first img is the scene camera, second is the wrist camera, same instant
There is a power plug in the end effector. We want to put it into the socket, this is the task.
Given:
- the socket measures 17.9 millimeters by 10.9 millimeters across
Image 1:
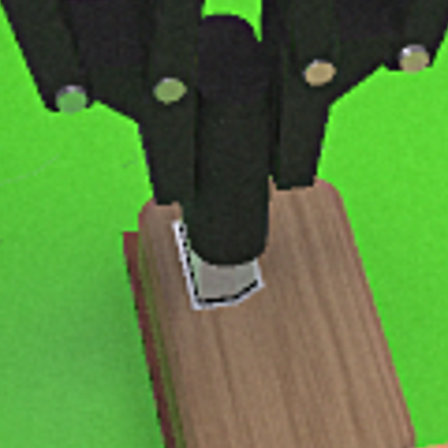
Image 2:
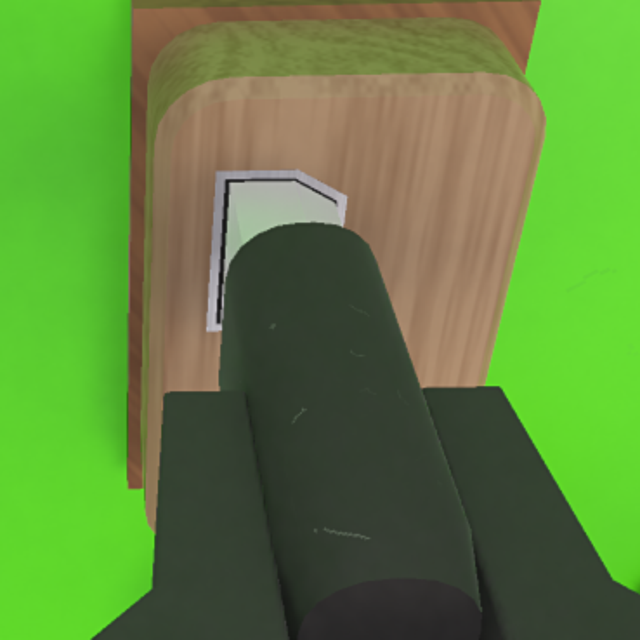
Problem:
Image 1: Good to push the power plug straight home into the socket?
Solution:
Yes. It's lined up and straight, so guide it straight in.
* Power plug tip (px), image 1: [219, 259]
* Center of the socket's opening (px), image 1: [219, 261]
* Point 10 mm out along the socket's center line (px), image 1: [220, 221]
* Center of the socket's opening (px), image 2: [275, 253]
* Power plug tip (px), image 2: [276, 252]
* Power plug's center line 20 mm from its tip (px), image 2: [310, 392]
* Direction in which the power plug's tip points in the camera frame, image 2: [0.00, -0.58, 0.82]
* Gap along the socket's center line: 0 mm
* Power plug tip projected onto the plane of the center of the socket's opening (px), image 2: [276, 251]
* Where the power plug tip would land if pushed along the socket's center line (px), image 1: [219, 260]
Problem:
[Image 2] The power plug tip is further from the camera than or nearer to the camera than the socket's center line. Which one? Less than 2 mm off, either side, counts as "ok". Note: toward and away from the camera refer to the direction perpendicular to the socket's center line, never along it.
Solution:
ok
